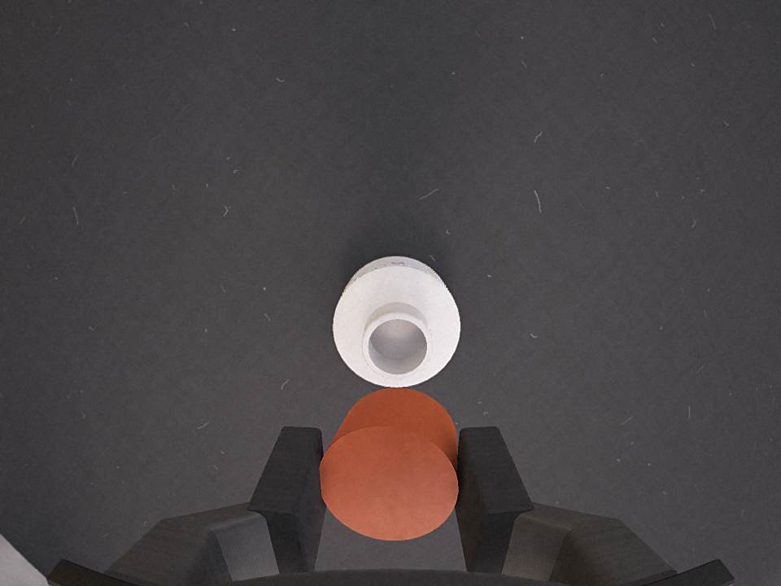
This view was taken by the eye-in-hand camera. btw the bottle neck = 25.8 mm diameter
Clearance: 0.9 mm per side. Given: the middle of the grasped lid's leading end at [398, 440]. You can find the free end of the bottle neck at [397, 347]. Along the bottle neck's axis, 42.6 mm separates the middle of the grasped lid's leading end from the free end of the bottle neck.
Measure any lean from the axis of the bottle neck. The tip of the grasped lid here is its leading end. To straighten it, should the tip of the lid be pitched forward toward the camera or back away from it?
The tip should be pitched forward toward the camera.
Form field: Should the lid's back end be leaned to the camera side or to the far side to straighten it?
The back end should be leaned 5.8° to the far side.
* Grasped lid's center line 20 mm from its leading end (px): [388, 479]
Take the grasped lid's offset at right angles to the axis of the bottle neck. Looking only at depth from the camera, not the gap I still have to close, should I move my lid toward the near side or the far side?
Toward the near side.
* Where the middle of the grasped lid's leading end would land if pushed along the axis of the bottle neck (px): [396, 376]
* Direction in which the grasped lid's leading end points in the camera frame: [0.13, -0.13, 0.98]
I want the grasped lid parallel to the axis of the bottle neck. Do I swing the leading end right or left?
Left
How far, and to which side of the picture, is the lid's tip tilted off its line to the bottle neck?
7.3° to the right
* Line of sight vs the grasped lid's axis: 28.4 degrees
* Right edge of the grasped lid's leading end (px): [456, 440]
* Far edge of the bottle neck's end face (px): [398, 379]
